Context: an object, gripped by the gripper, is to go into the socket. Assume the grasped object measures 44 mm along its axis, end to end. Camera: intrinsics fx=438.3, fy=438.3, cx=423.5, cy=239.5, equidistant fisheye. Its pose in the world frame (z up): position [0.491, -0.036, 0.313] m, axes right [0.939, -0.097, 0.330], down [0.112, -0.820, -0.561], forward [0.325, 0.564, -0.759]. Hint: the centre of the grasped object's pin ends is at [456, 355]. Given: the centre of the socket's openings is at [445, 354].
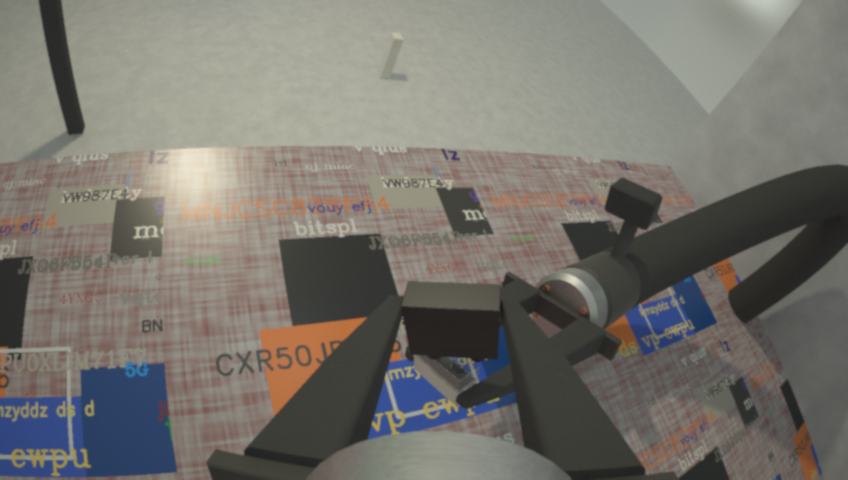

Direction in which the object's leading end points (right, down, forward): [0.09, 0.78, 0.61]
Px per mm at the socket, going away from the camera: 1.4
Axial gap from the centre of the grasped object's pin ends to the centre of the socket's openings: 2.4 mm
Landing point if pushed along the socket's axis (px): [455, 358]
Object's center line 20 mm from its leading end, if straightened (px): [457, 328]
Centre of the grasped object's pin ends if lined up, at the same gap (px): [445, 351]
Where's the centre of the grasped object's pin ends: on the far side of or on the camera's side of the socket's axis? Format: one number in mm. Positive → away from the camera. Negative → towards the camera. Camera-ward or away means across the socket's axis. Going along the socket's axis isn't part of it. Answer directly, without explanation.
-2.7
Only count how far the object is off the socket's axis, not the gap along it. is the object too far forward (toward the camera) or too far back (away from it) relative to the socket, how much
too far forward, 2.7 mm
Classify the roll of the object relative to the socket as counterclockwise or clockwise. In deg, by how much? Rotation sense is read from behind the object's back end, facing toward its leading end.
40 degrees counterclockwise
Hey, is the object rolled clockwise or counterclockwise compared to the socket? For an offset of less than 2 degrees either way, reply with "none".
Counterclockwise
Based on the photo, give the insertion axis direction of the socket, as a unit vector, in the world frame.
[0.28, -0.37, -0.88]
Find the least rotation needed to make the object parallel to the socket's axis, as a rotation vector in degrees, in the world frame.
[-3, 5, -3]
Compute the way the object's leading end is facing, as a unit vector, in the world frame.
[0.38, -0.31, -0.87]
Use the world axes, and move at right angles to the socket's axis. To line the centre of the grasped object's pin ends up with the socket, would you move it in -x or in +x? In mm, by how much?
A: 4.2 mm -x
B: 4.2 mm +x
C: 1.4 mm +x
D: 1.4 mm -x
A
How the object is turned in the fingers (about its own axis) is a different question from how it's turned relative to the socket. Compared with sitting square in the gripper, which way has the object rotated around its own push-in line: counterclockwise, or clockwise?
It has rotated clockwise, by 5 degrees.
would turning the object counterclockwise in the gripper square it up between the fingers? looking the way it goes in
yes
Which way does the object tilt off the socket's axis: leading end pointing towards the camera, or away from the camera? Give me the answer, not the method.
Away
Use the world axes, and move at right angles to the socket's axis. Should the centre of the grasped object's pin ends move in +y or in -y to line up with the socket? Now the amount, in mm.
3.3 mm +y
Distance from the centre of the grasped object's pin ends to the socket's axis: 6.1 mm
